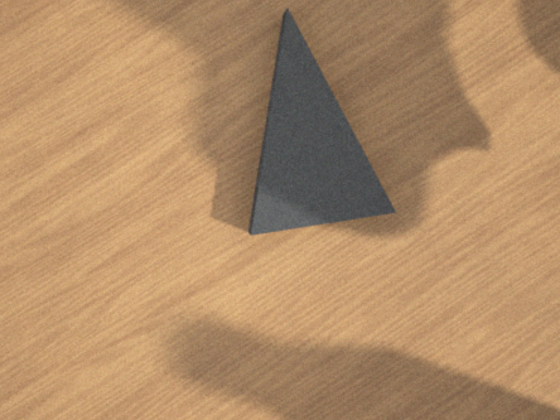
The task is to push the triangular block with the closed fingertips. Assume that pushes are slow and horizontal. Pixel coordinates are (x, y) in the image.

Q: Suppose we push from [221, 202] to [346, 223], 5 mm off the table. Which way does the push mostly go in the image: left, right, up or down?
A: right

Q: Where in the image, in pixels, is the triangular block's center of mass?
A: [308, 151]

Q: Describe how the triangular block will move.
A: It slides, and turns counterclockwise by about 55° (seen from above).
